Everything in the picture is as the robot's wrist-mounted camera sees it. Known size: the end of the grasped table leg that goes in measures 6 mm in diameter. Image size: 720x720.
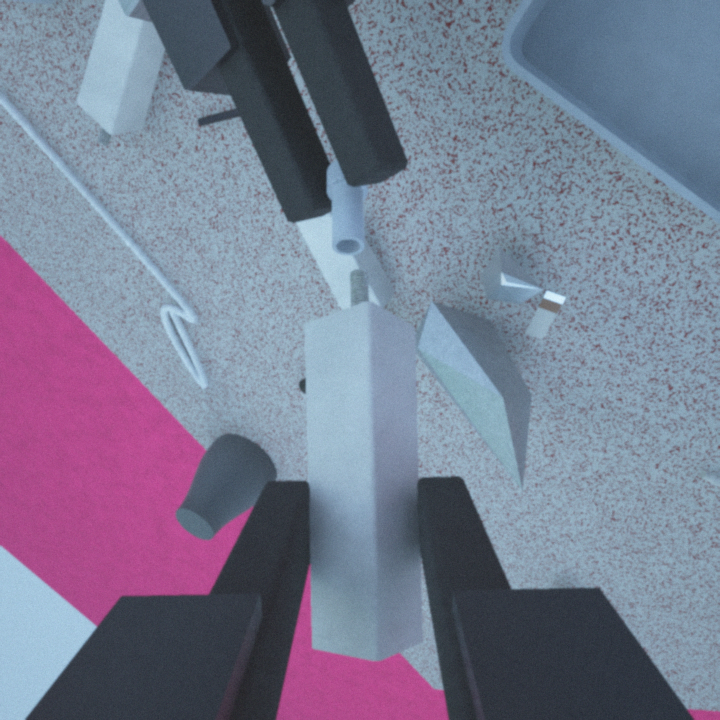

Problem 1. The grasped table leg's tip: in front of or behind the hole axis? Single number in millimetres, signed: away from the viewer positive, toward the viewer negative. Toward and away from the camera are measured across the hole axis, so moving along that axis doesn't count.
+12
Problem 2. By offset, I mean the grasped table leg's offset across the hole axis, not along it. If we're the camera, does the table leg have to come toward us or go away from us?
toward us
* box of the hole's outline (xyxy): [336, 239, 360, 253]
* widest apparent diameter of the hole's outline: 24 px
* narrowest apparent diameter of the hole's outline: 14 px
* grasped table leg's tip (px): [359, 273]
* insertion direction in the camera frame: [-0.02, -0.94, 0.34]
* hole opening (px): [348, 246]
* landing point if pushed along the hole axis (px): [359, 267]
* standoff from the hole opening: 2 mm
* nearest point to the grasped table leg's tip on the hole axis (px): [348, 252]
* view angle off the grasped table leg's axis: 59.4 degrees
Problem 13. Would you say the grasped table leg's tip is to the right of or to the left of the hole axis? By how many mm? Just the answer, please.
right, 3 mm
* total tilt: 0.0 degrees
